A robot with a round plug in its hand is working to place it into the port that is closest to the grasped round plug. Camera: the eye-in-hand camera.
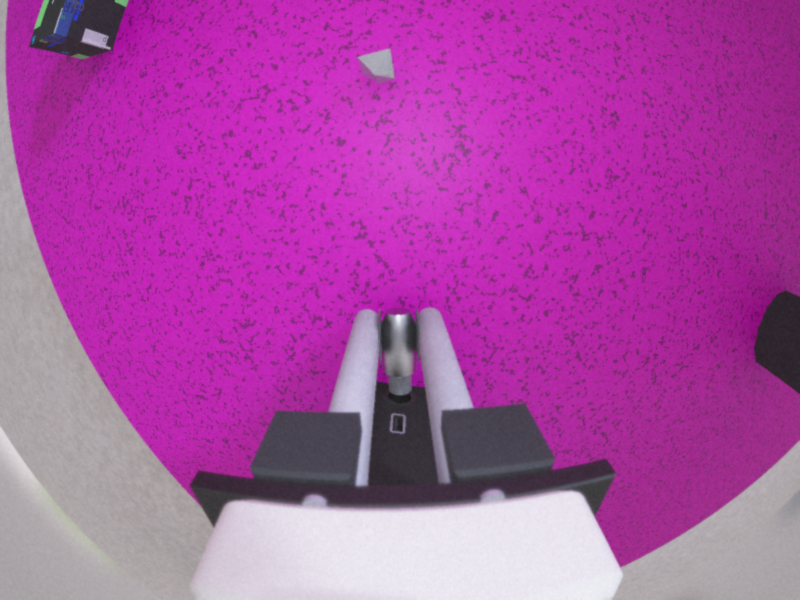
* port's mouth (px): (399, 396)
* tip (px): (400, 391)
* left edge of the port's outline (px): (388, 394)
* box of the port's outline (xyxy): [388, 390, 411, 403]
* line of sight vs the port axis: 55.7 deg
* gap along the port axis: 3.8 mm
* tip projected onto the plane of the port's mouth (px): (399, 397)
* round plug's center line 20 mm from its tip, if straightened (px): (405, 358)
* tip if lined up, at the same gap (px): (400, 390)
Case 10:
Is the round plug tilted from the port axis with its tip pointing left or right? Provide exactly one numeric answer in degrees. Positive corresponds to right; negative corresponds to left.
8.3
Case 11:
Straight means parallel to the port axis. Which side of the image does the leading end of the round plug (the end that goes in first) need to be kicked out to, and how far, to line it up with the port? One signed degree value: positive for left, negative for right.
8.3°
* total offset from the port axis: 0.9 mm
